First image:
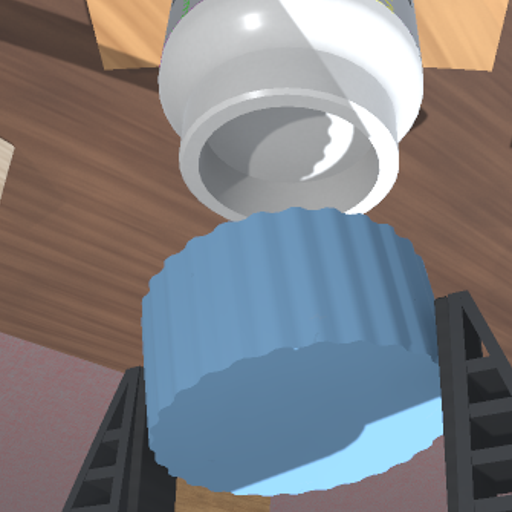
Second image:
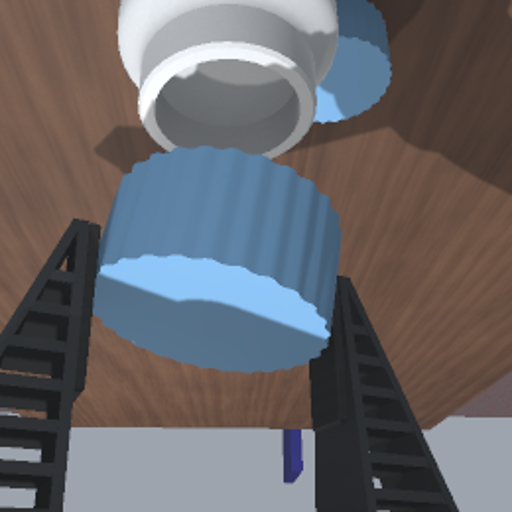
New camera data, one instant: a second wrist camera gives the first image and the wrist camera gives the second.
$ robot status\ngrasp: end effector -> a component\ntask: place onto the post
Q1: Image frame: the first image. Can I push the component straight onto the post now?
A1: No. Tilt the component's tail end 9° to the left and 6° further from the camera, pivoting on its leading end. Then slide it straight on.
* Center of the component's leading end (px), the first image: [285, 307]
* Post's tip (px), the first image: [288, 170]
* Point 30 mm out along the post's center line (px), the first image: [285, 333]
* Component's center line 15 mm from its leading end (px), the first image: [301, 397]
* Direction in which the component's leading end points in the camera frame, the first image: [-0.15, -0.86, 0.48]
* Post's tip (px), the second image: [227, 115]
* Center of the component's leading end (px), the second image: [227, 225]
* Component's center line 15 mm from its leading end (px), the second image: [211, 296]
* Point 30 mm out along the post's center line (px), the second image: [226, 246]
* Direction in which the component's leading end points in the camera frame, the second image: [0.19, -0.87, 0.45]
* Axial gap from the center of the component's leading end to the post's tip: 25.7 mm
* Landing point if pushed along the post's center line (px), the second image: [227, 114]
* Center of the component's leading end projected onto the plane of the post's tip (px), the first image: [288, 170]
